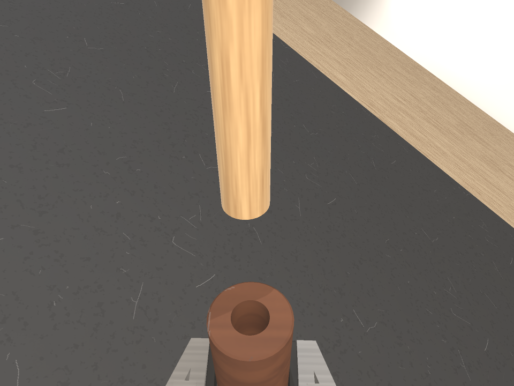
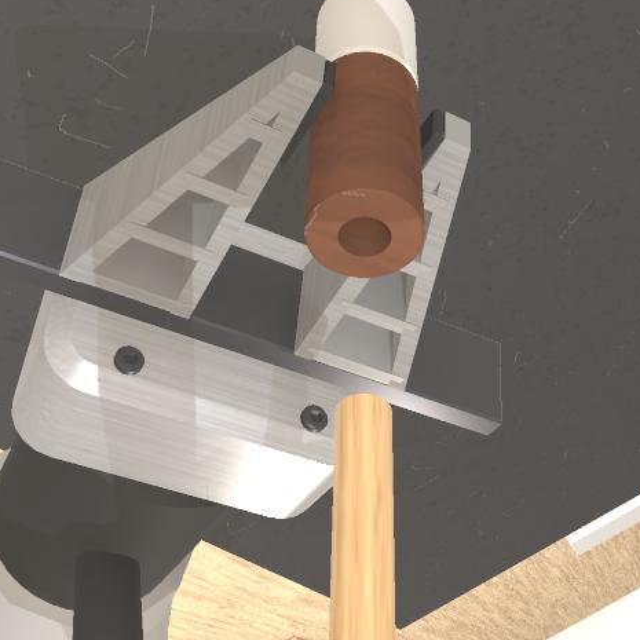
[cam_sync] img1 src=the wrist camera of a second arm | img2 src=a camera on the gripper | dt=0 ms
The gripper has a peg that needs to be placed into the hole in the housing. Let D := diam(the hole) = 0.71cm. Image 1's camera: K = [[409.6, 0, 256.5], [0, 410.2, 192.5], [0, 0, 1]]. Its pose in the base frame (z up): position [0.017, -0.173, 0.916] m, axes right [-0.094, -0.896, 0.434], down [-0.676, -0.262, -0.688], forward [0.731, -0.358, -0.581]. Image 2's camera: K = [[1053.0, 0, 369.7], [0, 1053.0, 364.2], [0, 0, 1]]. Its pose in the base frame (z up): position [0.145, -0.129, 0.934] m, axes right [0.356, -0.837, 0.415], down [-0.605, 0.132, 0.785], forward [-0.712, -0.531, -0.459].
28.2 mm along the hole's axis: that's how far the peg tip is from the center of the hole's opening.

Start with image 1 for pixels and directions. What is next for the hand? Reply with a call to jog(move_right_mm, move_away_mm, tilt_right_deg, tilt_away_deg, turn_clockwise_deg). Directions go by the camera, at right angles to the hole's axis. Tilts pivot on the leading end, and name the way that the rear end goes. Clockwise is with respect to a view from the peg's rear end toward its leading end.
jog(0.0, 0.0, 0, 0, 0)
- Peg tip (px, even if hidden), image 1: (245, 206)
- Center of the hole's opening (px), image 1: (250, 317)
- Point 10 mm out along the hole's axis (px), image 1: (249, 285)
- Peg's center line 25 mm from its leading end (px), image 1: (238, 13)
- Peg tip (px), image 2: (363, 406)
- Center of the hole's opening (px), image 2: (364, 237)
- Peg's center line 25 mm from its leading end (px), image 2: (362, 605)
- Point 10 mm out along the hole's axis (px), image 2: (364, 291)
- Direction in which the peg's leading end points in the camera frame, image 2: [0.00, -0.76, 0.65]
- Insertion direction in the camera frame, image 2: [0.00, -0.76, 0.65]
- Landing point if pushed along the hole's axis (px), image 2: (364, 237)
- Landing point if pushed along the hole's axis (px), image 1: (250, 317)
